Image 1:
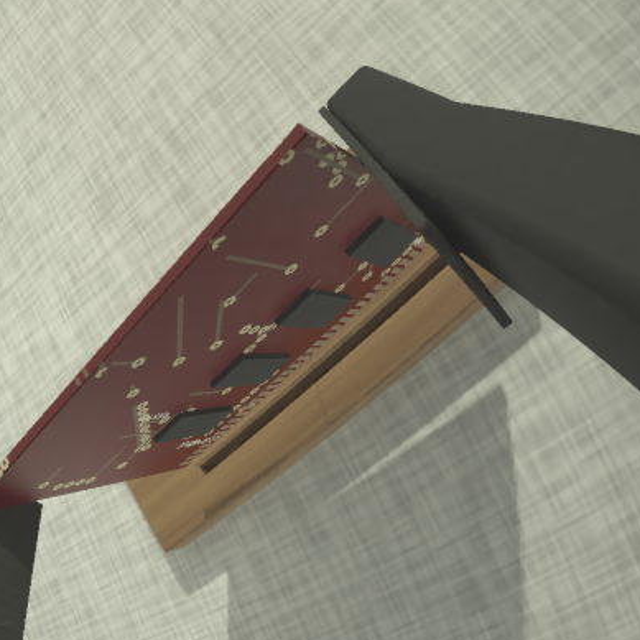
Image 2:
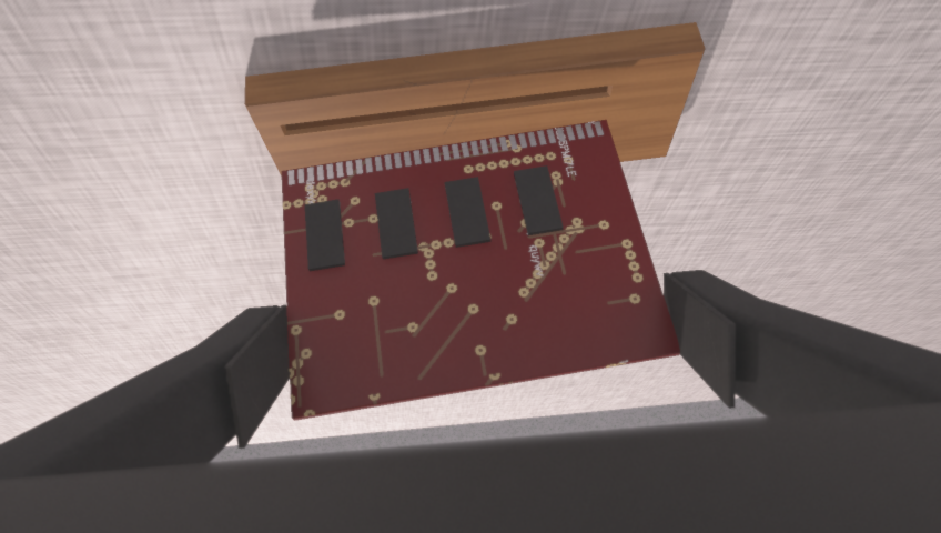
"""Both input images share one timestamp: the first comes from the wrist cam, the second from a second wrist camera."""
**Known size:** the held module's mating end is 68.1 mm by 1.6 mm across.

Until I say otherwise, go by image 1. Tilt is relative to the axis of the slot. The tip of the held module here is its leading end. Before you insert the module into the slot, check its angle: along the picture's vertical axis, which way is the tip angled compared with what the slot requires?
Up
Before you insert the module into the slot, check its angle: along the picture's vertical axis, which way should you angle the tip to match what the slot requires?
Down
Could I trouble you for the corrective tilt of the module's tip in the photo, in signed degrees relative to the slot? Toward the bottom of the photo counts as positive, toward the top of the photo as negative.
+3.0°
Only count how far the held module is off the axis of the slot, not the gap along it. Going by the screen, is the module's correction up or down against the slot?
The correction is down on the screen.
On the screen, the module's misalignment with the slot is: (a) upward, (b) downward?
(a) upward
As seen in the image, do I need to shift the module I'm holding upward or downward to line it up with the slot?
downward
